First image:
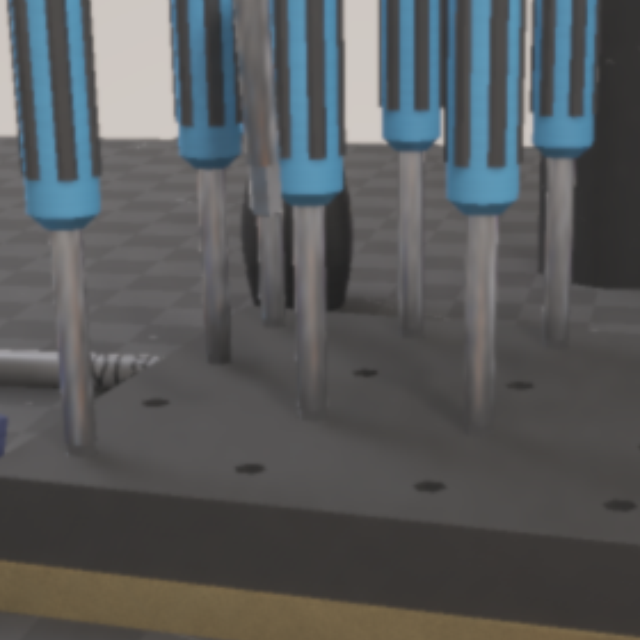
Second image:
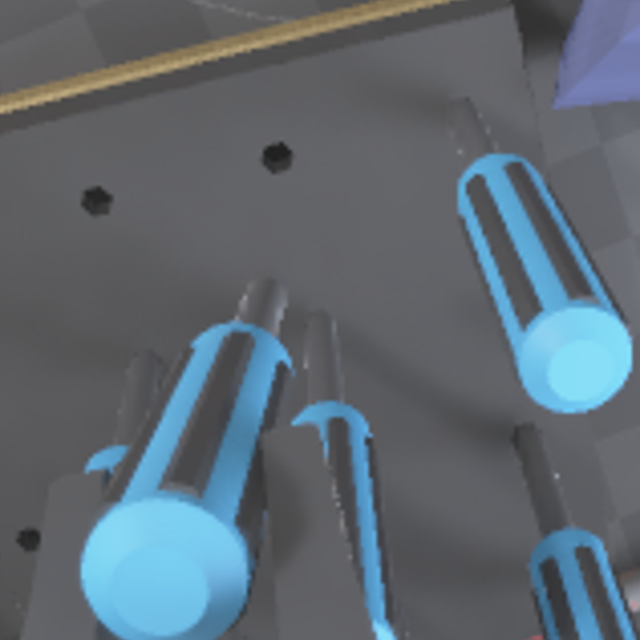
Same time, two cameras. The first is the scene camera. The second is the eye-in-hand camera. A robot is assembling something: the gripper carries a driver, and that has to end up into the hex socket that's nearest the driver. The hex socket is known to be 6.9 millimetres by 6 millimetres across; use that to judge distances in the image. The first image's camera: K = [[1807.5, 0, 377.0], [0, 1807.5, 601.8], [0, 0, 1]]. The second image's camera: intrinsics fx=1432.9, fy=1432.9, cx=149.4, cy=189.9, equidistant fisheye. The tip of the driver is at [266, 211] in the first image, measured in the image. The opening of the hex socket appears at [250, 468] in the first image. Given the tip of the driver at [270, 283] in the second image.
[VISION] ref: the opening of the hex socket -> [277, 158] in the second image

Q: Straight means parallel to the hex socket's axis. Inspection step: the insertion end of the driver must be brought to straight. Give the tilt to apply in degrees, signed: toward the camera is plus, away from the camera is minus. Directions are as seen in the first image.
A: 11°

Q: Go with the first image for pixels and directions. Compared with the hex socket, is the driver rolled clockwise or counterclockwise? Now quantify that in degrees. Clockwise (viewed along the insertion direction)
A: Can't tell exactly from this view: probably between 7 deg clockwise and 23 deg counterclockwise. A closer look or another angle would help.

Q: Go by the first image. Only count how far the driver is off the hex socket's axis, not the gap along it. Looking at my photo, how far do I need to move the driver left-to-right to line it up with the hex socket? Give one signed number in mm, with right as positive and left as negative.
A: -5 mm

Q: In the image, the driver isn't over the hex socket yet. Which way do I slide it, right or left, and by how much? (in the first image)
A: Left, 5 mm

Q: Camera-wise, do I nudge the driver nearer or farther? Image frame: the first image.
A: nearer

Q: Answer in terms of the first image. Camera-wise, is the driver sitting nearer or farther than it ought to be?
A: farther
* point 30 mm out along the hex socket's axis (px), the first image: [245, 320]
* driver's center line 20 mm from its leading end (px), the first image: [259, 108]
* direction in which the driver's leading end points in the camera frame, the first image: [0.04, 0.83, 0.56]
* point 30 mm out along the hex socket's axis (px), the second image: [278, 208]
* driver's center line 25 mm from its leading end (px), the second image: [257, 319]
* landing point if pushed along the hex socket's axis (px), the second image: [269, 187]
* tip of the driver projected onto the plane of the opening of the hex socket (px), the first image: [274, 461]

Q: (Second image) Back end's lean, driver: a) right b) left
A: b
